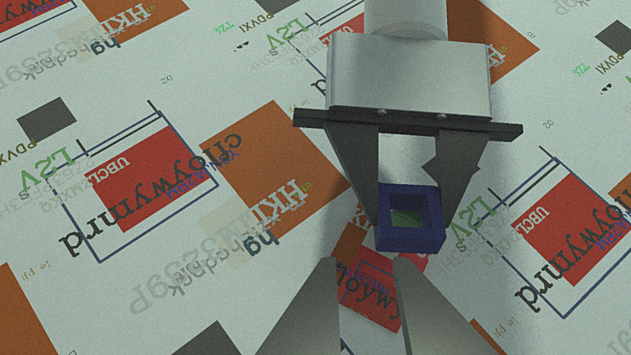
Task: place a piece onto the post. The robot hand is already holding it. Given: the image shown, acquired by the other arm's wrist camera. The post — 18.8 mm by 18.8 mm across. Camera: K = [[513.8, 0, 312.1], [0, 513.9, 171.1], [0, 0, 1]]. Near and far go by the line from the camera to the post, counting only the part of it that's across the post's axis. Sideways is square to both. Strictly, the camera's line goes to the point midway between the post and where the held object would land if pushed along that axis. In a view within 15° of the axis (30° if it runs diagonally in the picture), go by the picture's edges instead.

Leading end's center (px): [403, 225]
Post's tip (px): [413, 206]
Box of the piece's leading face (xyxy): [371, 198, 438, 254]
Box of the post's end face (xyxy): [396, 190, 429, 222]
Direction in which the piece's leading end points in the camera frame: [-0.08, 0.61, 0.78]
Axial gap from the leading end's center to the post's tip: 5 mm
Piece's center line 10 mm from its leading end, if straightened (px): [407, 218]
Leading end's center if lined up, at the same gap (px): [415, 203]
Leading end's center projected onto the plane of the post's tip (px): [402, 229]

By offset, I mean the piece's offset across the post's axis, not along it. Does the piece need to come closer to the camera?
No.

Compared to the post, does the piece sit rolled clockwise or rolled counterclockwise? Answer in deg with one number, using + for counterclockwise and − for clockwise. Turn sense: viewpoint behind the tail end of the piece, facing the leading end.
27

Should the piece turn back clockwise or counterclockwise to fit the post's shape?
clockwise

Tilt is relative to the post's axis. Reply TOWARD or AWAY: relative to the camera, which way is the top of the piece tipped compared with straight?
AWAY

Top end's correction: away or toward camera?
toward
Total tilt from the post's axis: 10 degrees
